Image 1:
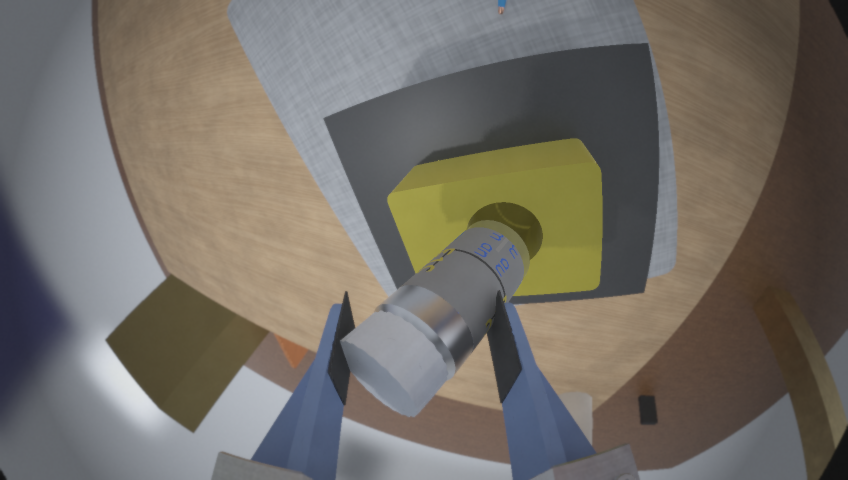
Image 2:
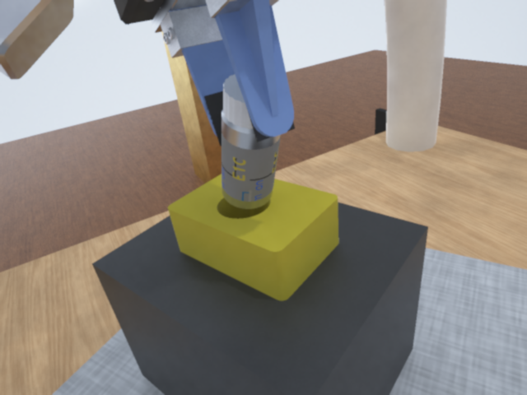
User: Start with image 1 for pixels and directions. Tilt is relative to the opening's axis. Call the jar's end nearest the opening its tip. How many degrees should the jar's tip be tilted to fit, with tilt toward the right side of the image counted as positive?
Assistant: -20°
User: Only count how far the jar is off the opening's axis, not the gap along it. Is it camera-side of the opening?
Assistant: No.
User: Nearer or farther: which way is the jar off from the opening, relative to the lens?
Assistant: Farther
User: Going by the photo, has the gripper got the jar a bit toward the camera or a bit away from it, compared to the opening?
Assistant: A bit away from the camera, 2.1 mm.
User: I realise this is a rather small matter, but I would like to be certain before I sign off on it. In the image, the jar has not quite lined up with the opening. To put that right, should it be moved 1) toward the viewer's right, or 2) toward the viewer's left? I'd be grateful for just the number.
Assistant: 1
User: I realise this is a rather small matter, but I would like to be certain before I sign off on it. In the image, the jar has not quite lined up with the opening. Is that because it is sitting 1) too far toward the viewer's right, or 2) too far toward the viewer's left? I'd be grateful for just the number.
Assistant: 2
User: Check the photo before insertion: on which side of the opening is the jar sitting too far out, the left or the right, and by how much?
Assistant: The left, 2.0 mm
